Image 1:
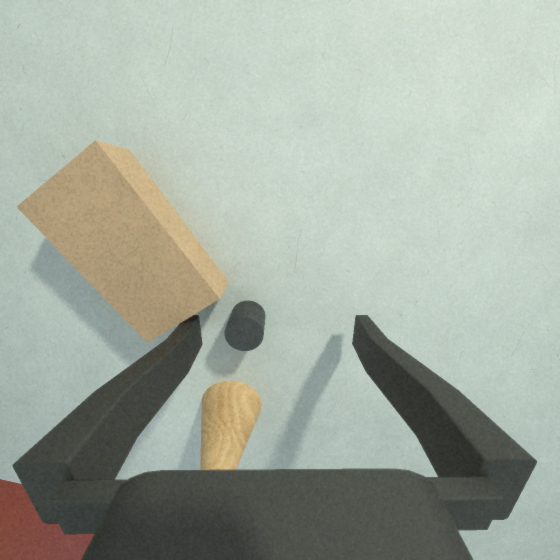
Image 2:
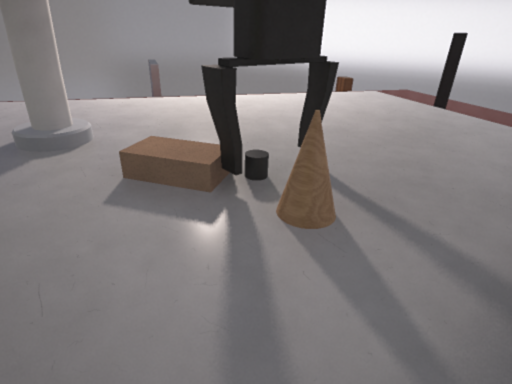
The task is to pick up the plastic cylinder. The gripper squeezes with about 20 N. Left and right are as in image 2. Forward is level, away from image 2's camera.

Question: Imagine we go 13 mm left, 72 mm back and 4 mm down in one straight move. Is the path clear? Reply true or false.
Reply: true
